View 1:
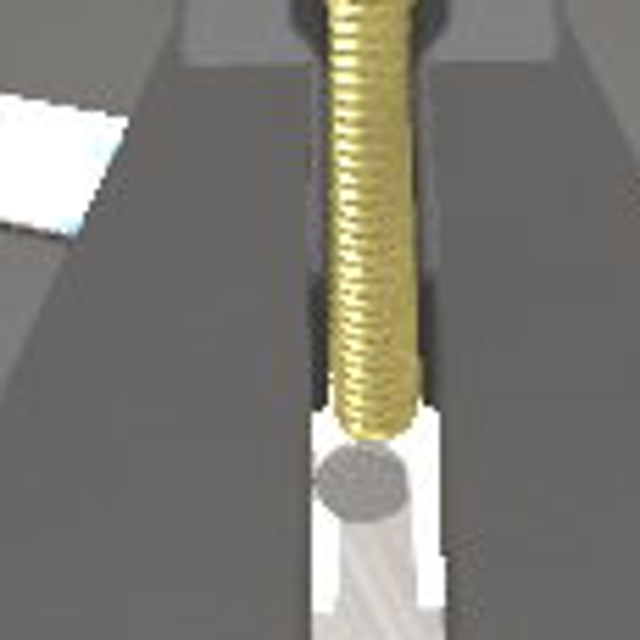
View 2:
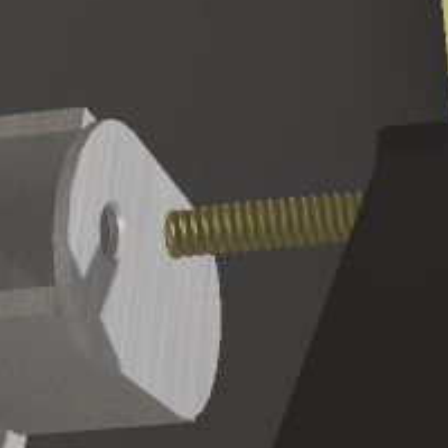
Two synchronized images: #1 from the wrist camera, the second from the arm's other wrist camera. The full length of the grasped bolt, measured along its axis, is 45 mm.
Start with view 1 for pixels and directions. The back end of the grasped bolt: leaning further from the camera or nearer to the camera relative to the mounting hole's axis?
Further

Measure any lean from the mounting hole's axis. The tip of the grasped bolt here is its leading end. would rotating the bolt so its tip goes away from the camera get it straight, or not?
yes
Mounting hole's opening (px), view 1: (362, 475)
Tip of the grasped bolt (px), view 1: (376, 409)
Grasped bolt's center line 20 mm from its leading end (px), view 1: (373, 193)
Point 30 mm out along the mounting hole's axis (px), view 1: (342, 166)
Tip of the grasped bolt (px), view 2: (171, 234)
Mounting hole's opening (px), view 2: (112, 231)
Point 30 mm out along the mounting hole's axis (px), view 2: (359, 207)
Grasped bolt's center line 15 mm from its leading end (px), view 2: (295, 222)
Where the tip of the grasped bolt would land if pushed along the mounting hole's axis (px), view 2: (115, 239)
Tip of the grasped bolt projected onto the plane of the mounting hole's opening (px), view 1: (379, 475)

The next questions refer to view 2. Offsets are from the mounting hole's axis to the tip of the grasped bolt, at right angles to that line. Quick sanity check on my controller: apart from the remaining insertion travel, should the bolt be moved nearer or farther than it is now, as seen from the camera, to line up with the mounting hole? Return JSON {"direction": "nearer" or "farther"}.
{"direction": "nearer"}
